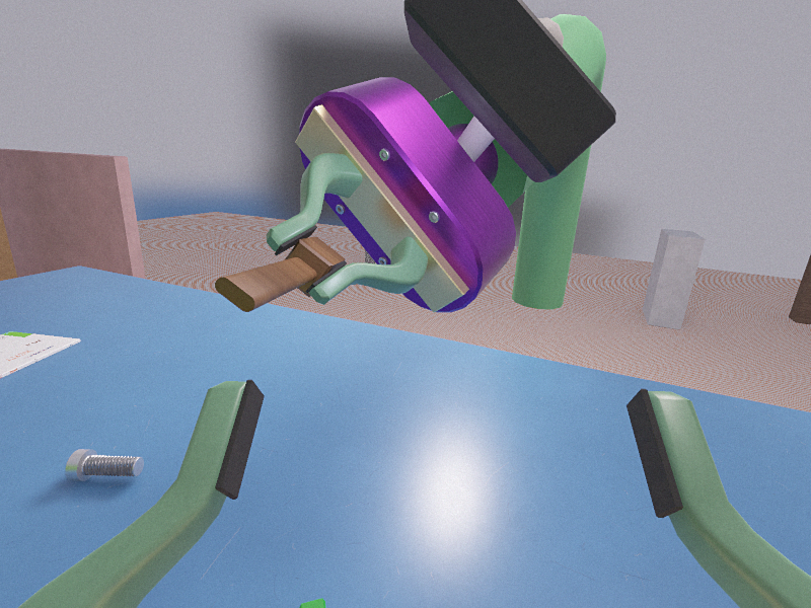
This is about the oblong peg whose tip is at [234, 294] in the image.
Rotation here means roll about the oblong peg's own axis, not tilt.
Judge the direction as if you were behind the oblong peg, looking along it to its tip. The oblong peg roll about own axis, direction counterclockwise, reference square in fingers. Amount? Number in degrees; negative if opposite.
-12.3
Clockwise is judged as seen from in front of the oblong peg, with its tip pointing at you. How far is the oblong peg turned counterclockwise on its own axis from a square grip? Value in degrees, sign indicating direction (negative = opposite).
12.3
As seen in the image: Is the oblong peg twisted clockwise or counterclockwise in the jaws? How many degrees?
12.3° counterclockwise
